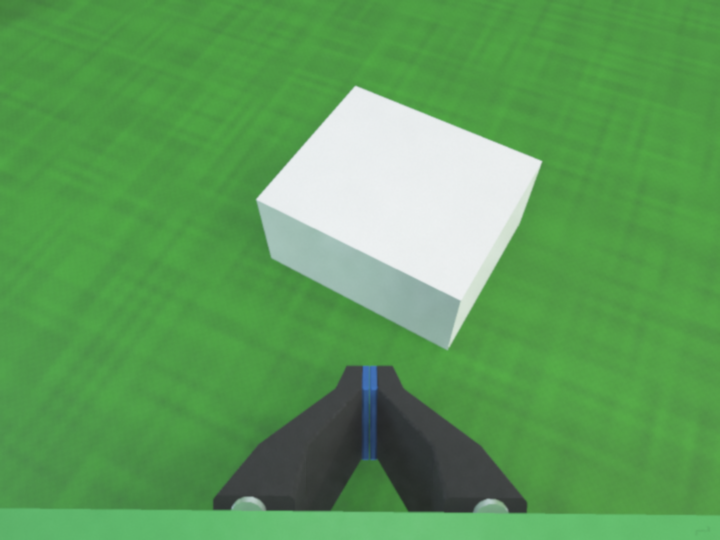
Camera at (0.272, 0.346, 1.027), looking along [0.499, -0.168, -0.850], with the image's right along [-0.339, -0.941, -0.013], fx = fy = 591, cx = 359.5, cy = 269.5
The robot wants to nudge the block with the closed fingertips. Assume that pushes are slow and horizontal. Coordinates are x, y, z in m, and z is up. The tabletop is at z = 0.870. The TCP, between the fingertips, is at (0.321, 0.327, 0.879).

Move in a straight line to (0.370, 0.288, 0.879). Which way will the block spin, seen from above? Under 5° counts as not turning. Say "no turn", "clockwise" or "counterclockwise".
counterclockwise
